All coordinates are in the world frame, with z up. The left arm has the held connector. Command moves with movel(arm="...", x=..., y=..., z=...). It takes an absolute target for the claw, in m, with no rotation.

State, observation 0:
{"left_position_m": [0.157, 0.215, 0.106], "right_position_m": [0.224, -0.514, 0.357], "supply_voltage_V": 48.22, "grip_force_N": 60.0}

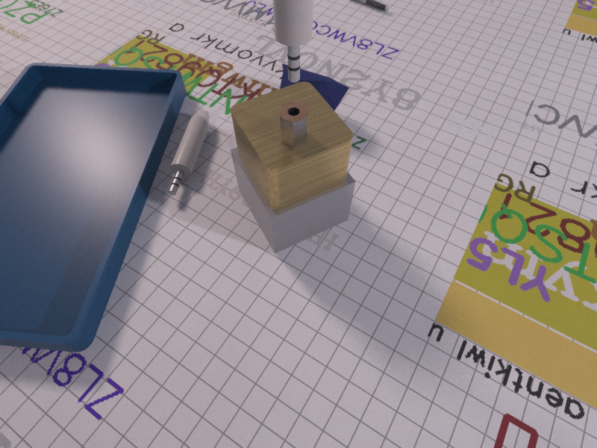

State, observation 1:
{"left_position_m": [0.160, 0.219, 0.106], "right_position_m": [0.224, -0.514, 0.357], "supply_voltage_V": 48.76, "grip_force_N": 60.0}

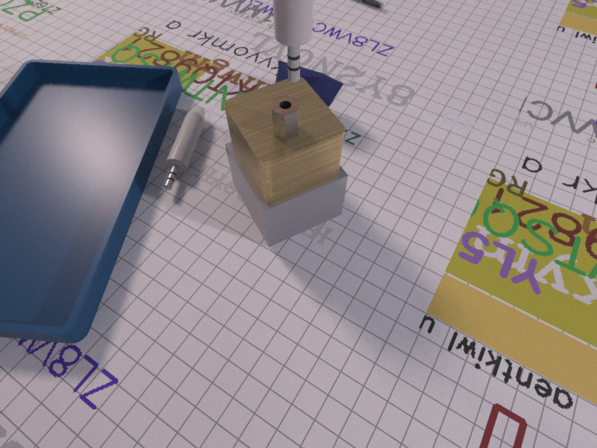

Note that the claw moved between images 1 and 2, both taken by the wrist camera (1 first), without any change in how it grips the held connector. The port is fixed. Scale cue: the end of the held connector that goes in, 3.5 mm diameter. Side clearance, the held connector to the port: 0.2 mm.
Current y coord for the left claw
0.219 m
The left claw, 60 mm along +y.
movel(arm="left", x=0.160, y=0.279, z=0.106)
